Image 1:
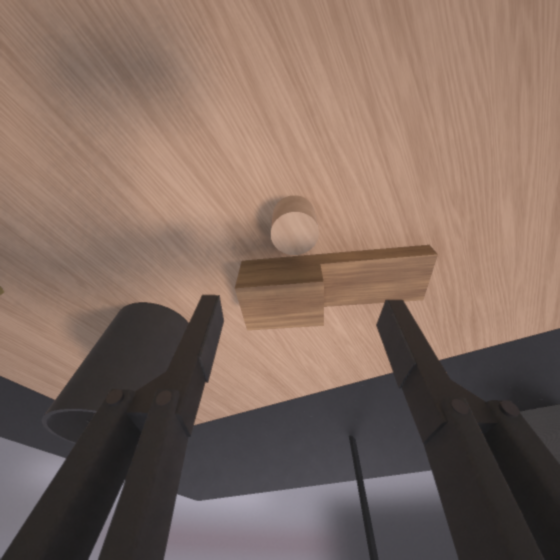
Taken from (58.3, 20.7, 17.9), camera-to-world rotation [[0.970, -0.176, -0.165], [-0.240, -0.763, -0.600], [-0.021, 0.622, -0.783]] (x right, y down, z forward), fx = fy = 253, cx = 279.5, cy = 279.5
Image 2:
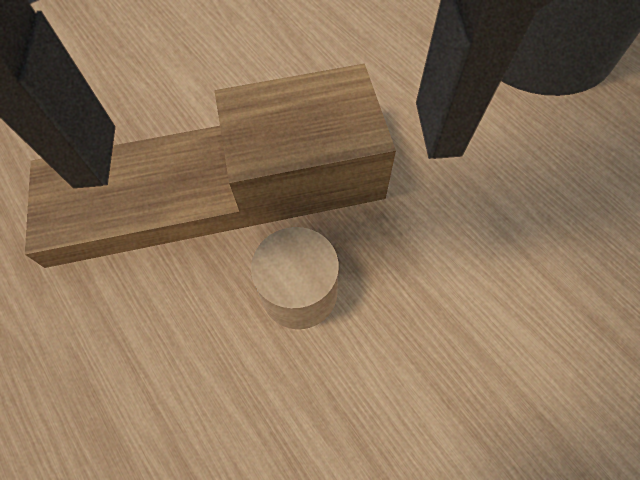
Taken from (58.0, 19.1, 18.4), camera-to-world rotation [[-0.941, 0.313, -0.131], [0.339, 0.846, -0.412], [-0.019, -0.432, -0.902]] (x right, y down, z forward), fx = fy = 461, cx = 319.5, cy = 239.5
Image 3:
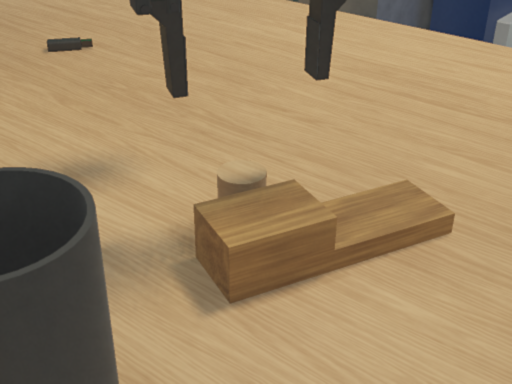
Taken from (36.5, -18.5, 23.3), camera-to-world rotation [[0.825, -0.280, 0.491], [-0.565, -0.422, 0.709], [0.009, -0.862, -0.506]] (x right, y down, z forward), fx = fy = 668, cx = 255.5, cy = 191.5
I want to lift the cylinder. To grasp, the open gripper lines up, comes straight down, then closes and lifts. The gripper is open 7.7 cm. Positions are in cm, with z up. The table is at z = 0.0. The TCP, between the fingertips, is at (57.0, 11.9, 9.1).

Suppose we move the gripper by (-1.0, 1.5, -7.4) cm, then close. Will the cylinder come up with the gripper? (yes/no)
yes

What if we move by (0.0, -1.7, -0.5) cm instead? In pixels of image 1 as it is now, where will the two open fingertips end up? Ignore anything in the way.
(235, 323) and (377, 327)

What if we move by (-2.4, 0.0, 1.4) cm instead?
(167, 338) and (334, 342)

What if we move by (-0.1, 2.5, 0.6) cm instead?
(194, 276) and (382, 281)

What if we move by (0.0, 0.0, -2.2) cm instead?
(230, 280) and (368, 283)
